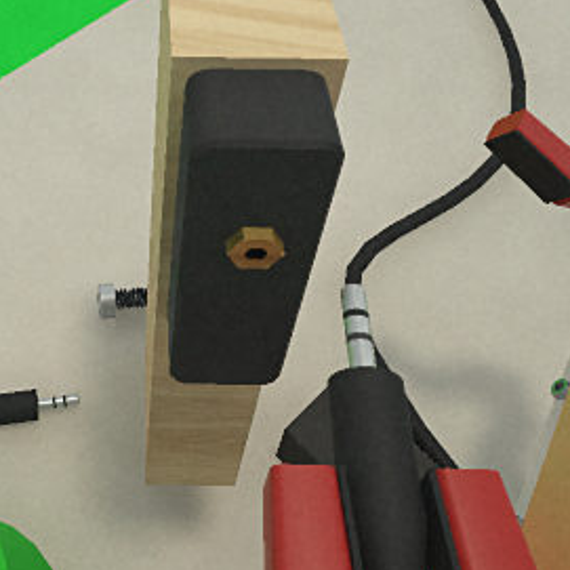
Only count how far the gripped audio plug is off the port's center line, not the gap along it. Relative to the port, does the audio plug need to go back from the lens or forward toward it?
Back from the lens, 7.4 mm.
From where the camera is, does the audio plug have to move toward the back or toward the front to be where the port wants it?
back
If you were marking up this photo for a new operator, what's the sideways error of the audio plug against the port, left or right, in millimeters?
Right, 13.6 mm
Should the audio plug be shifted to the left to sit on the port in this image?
Yes
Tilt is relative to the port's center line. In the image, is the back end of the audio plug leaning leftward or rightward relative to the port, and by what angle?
Leftward, 5°
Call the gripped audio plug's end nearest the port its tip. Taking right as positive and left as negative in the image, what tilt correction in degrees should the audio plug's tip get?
-5°
